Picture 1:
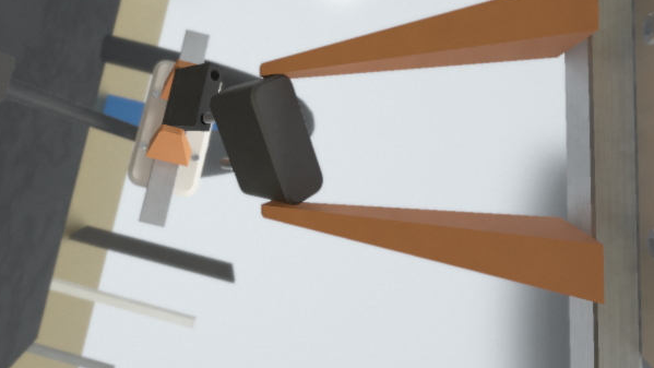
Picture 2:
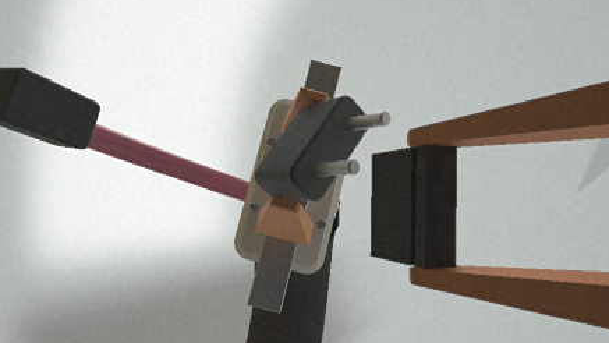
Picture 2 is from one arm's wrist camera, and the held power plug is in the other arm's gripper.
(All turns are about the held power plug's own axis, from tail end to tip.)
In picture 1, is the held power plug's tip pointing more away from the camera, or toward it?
away

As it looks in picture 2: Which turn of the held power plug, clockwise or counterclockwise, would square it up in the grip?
counterclockwise

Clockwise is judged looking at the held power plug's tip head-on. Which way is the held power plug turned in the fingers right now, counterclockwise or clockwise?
clockwise

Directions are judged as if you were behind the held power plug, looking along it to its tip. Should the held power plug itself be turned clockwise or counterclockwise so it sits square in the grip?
clockwise

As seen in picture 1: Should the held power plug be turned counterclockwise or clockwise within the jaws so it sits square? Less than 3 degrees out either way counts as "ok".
clockwise
